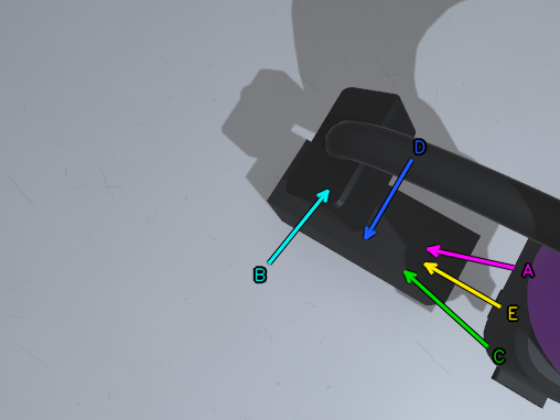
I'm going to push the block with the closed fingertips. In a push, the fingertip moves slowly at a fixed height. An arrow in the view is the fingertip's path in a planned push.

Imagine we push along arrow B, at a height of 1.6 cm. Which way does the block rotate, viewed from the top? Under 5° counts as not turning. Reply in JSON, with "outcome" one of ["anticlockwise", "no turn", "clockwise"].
{"outcome": "clockwise"}
